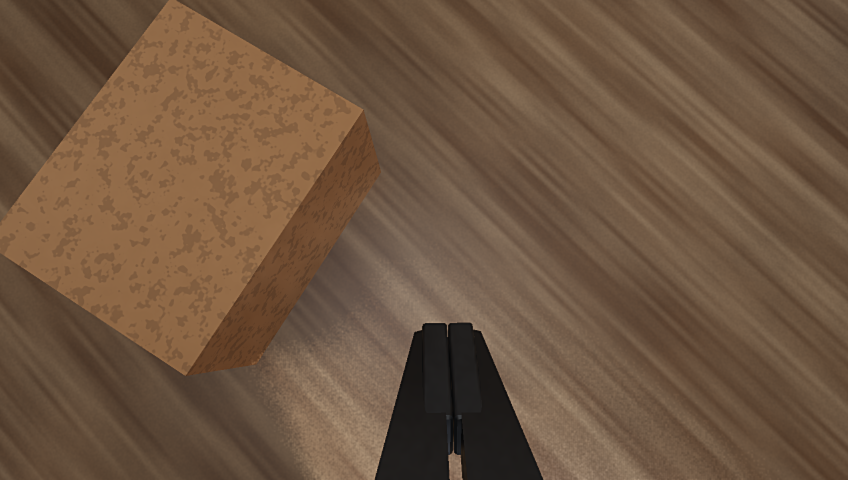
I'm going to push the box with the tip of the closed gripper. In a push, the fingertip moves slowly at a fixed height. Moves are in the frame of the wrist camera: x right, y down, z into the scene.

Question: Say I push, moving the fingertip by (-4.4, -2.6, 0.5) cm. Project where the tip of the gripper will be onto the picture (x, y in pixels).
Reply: (258, 225)

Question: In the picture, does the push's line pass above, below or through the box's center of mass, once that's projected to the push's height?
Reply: Through it

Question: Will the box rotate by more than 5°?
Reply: No

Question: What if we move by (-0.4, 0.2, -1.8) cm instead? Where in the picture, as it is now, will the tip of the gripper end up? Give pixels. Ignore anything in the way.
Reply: (432, 368)
